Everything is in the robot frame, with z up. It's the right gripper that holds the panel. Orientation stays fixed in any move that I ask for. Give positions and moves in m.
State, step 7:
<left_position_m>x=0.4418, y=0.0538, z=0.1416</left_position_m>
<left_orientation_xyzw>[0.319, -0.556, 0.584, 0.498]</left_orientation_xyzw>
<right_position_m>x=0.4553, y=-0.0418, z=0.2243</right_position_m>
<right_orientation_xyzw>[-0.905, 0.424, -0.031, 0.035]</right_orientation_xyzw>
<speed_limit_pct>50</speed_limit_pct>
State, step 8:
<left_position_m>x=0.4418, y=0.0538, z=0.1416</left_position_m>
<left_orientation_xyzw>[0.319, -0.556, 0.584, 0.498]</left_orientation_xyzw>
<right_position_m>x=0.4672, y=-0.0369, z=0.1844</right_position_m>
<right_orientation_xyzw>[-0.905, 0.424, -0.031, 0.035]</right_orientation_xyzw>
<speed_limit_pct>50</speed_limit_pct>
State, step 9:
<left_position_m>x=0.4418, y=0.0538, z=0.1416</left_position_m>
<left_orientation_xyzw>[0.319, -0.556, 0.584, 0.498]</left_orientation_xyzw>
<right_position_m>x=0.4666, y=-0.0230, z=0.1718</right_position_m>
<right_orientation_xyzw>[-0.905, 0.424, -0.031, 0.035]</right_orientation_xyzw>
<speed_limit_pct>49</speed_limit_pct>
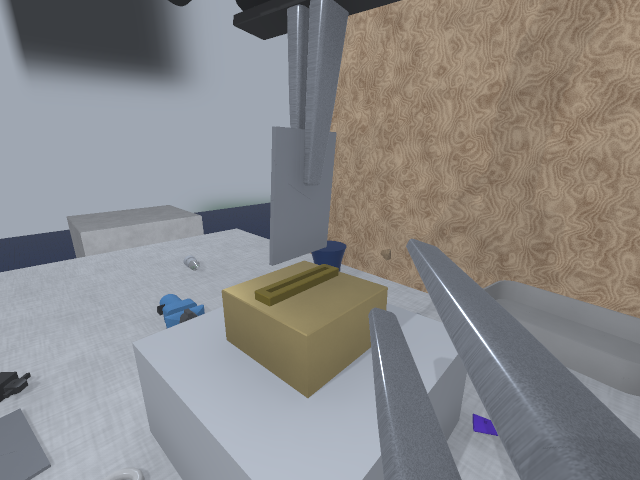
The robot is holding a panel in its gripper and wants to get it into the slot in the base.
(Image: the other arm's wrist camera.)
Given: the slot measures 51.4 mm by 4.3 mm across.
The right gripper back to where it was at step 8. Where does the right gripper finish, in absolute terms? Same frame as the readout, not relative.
x=0.4672, y=-0.0369, z=0.1844
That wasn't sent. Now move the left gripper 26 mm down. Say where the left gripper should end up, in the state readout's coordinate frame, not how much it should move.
x=0.4418, y=0.0538, z=0.1156
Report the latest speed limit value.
49%
